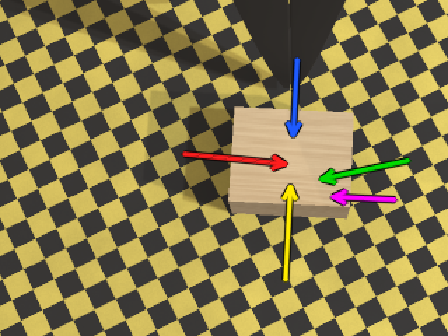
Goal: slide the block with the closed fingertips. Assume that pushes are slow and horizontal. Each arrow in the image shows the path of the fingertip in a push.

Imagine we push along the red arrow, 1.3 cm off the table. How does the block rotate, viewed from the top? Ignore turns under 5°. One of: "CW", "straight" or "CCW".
straight

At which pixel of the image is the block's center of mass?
[291, 163]

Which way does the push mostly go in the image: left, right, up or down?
right

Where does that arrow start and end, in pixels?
From [184, 154] to [284, 163]
